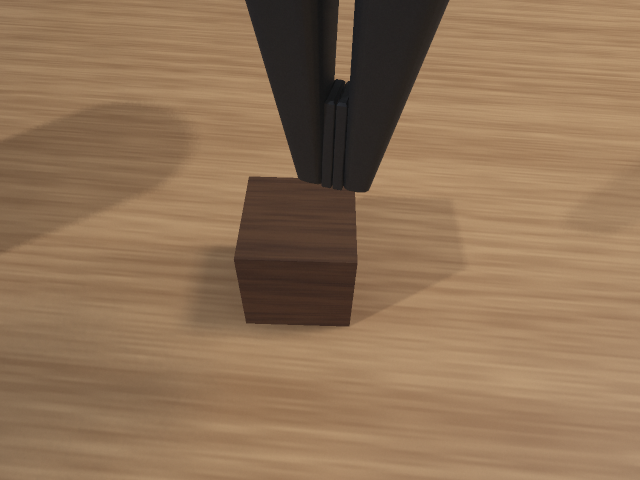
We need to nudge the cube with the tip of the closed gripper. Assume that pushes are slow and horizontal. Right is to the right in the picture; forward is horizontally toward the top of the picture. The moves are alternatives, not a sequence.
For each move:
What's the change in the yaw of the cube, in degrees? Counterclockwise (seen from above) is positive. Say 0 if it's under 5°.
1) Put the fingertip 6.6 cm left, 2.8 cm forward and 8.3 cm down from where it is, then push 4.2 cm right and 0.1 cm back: 14
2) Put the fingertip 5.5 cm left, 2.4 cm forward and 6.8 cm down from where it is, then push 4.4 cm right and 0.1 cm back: 40
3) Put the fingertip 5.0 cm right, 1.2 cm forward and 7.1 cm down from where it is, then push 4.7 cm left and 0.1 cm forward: -28
